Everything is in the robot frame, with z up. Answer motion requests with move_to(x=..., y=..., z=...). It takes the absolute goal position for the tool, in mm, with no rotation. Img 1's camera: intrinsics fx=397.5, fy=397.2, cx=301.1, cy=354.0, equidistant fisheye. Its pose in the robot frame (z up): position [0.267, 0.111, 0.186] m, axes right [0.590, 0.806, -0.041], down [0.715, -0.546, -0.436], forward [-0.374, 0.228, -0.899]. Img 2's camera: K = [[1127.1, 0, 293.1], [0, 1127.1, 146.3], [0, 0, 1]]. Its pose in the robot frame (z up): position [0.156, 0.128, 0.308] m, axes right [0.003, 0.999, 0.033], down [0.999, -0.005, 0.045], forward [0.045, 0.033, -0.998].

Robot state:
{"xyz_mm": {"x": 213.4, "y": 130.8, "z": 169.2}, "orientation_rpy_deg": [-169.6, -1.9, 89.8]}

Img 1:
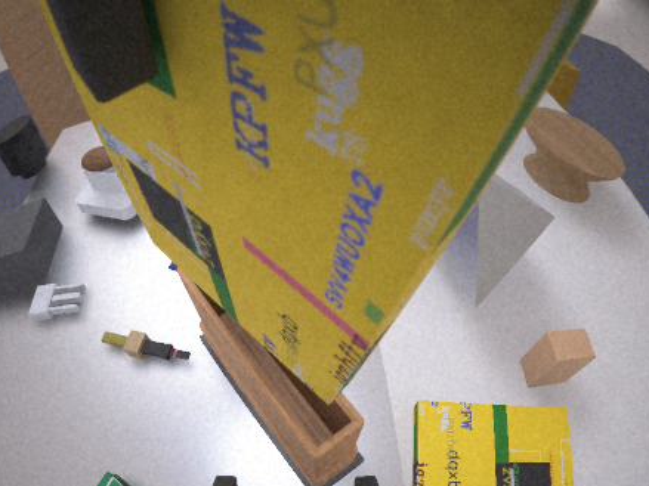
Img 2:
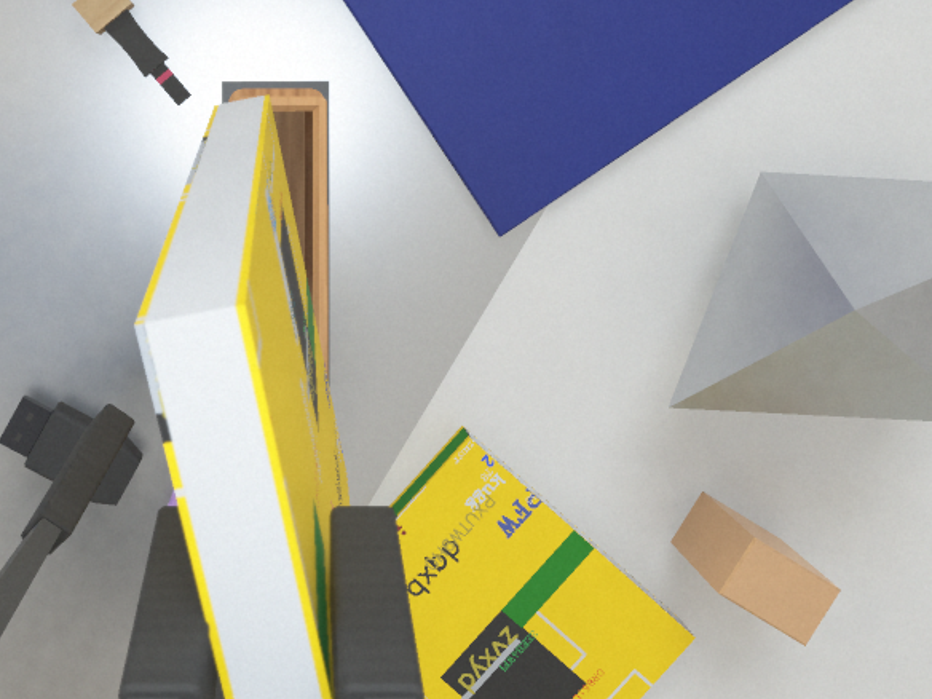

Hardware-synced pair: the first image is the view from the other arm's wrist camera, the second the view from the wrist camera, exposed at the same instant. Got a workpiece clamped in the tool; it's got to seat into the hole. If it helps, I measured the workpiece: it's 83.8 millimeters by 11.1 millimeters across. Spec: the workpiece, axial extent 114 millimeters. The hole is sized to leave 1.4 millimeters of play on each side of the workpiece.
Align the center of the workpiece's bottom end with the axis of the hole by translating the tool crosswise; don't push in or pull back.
move_to(x=218.8, y=130.6, z=169.2)
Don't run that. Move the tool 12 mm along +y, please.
move_to(x=213.4, y=142.8, z=169.2)
